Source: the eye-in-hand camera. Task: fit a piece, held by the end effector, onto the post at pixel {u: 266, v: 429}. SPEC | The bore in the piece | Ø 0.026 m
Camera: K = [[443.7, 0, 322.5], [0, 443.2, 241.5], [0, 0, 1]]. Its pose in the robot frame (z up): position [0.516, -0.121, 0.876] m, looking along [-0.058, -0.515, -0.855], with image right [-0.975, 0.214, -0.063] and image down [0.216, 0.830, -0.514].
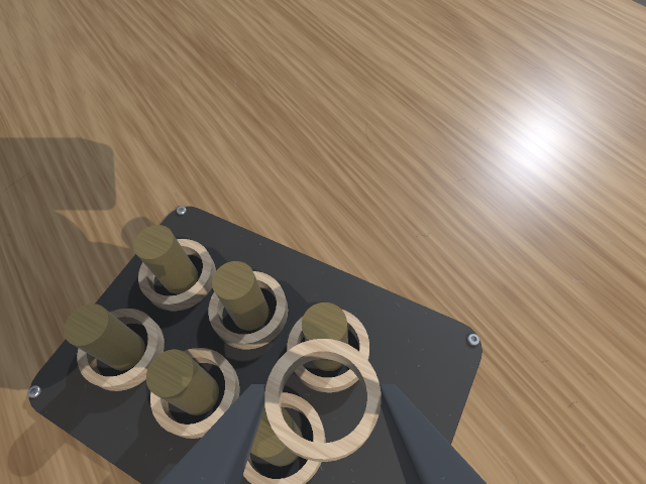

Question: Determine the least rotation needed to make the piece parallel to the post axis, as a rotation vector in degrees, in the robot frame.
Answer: [0, 3, 0]
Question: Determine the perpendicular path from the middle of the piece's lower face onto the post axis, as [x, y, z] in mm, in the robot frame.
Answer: [19.8, 2.3, 0.0]
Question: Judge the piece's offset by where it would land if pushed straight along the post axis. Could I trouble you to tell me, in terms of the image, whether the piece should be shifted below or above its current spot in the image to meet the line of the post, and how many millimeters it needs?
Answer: Below, 6 mm
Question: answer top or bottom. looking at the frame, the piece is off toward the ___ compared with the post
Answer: top
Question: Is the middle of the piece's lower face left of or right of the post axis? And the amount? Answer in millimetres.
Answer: 19 mm right
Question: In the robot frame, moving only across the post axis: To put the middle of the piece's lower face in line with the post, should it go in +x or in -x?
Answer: +x
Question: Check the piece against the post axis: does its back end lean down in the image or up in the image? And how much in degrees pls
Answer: 0.4 degrees up
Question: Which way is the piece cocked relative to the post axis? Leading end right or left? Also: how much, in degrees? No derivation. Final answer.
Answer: 2.8 degrees left
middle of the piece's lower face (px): x=323, y=400
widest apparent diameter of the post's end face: 56 px
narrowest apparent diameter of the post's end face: 50 px
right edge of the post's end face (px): x=292, y=428
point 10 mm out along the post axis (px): x=261, y=424
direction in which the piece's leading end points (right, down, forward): [0.01, 0.52, 0.85]
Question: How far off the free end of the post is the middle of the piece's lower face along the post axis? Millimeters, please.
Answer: Can't tell exactly from nearly end-on: about 0 to 15 mm. A look from the side would settle it.
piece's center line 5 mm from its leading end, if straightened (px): x=322, y=397
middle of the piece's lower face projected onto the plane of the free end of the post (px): x=325, y=407
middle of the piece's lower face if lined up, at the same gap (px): x=261, y=423
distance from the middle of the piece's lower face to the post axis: 20 mm
